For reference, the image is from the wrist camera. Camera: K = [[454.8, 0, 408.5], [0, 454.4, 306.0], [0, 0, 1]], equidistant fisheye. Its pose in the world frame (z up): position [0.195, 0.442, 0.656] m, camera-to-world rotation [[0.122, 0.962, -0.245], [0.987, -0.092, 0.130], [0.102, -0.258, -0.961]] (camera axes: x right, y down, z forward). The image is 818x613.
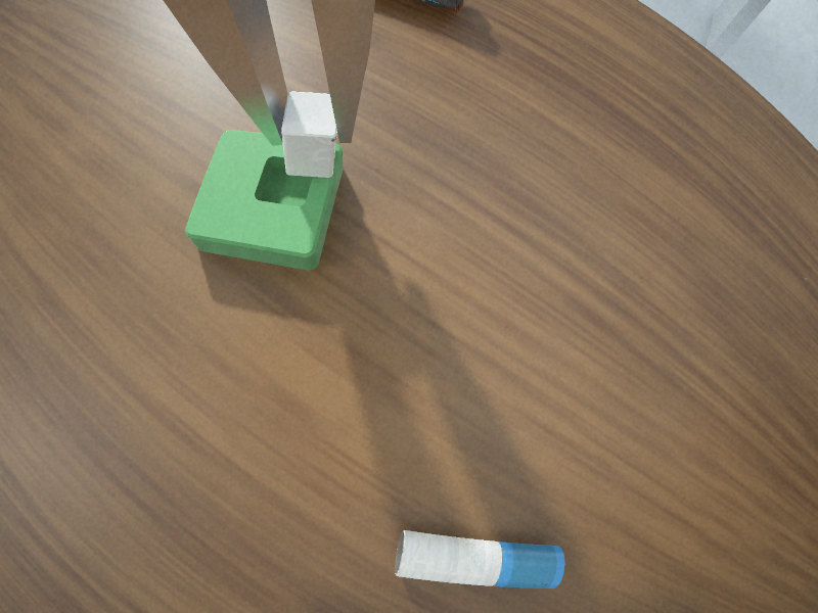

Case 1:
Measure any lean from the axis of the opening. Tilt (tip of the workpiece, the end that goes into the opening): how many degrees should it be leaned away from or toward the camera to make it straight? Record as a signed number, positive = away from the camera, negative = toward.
-4.8°
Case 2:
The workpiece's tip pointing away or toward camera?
away
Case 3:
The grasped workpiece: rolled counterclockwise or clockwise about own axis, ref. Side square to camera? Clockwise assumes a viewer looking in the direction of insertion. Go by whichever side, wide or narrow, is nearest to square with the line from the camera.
clockwise
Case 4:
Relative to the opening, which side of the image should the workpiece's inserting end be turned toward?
Right
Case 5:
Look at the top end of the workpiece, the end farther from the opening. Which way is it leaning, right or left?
Right
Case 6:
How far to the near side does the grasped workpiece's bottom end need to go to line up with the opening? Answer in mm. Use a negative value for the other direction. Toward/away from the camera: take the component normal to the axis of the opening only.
5.4
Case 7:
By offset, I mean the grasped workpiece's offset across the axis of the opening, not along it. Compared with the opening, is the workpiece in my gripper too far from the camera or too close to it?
It's too far from the camera.
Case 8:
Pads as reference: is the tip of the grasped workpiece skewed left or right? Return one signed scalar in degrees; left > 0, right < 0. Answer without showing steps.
9.9
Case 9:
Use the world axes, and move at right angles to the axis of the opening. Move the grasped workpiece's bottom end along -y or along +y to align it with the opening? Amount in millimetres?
9.0 mm -y
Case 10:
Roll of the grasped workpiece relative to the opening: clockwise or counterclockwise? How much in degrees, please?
8.8° counterclockwise
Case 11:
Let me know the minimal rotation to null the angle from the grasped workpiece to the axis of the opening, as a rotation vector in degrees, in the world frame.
[5, -4, 0]
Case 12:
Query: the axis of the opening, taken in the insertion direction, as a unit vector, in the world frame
[0.00, 0.00, -1.00]
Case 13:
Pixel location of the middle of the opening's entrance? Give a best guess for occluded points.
(285, 180)
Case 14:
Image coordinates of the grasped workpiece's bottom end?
(311, 156)
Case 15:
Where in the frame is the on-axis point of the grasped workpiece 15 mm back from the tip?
(311, 132)
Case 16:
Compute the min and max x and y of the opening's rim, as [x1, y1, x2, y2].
[252, 155, 317, 207]
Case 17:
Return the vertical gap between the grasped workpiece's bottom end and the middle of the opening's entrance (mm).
2.1
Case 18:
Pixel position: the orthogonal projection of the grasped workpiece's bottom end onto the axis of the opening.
(284, 177)
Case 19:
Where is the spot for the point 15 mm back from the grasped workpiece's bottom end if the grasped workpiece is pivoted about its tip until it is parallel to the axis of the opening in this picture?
(307, 129)
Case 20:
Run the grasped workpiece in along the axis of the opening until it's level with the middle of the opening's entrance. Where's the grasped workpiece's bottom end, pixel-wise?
(311, 160)
